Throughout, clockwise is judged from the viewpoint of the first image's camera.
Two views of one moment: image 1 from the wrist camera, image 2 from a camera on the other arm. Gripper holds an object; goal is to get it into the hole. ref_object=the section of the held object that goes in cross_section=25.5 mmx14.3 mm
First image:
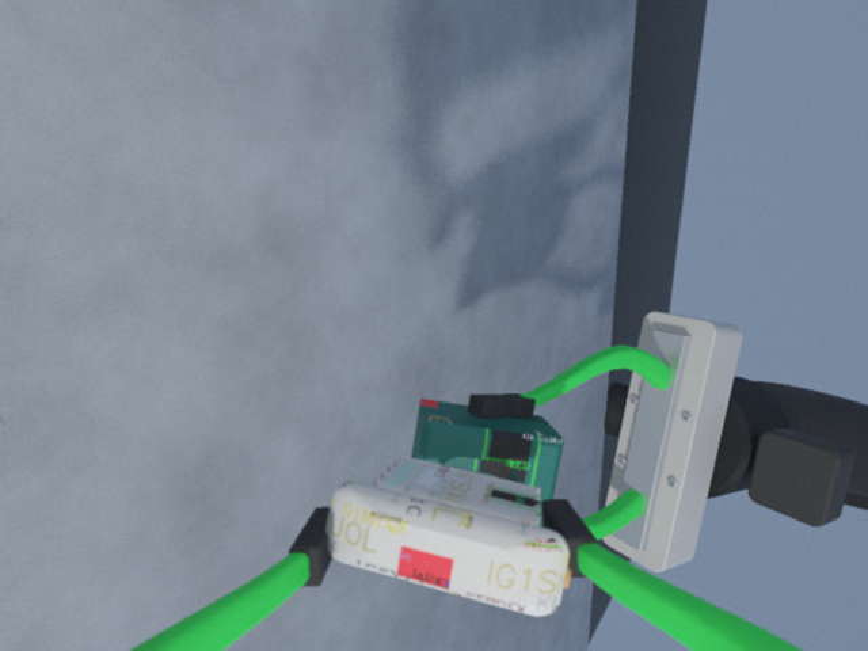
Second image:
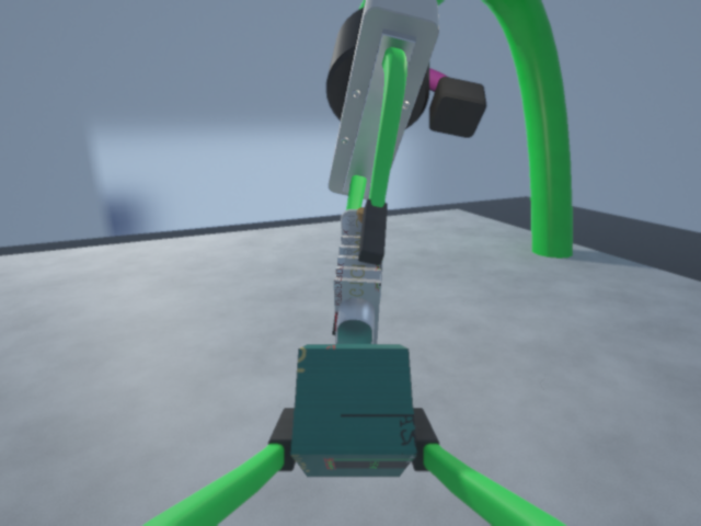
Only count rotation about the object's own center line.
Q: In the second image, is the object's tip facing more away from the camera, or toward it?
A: Toward
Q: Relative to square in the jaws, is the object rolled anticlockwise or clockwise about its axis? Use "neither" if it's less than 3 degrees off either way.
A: Clockwise
